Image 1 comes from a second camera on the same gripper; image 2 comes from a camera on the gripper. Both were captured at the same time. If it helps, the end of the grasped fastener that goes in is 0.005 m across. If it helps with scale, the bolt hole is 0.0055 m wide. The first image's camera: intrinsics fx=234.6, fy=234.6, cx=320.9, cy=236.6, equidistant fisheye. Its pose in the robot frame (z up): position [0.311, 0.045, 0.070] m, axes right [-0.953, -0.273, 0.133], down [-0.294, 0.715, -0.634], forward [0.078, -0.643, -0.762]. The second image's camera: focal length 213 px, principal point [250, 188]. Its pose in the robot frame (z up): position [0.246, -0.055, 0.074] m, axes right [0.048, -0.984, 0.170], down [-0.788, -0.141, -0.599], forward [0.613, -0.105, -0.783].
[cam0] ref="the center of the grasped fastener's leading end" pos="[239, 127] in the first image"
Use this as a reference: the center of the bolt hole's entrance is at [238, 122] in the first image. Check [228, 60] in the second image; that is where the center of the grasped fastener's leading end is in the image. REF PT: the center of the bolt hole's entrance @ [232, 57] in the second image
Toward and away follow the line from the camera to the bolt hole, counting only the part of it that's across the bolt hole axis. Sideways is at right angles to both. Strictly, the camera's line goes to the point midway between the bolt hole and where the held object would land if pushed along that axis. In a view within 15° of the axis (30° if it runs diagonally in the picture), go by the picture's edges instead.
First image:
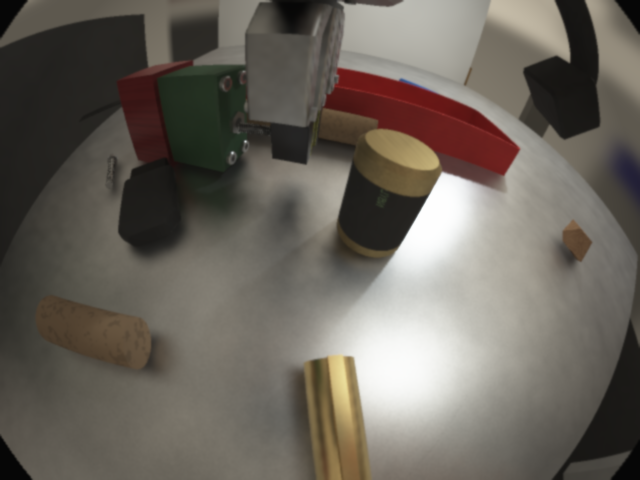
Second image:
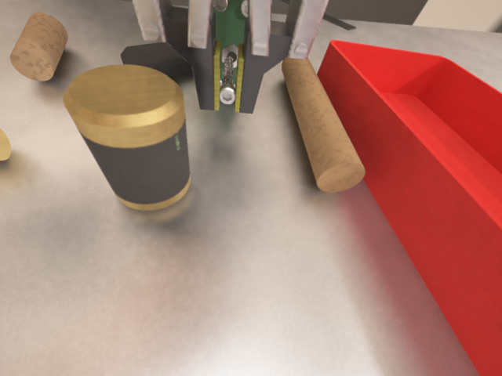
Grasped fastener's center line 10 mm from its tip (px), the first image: [258, 129]
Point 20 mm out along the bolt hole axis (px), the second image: [227, 74]
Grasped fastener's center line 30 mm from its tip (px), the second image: [227, 89]
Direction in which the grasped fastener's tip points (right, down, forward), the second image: [-0.04, -0.80, 0.60]
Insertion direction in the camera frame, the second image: [0.05, -0.79, 0.61]
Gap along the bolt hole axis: 1 mm
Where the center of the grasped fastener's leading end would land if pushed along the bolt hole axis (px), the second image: [229, 59]
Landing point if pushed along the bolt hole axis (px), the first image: [237, 126]

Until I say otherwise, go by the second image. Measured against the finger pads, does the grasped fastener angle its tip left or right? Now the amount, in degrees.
0°

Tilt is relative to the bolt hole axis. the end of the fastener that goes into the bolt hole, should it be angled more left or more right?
right
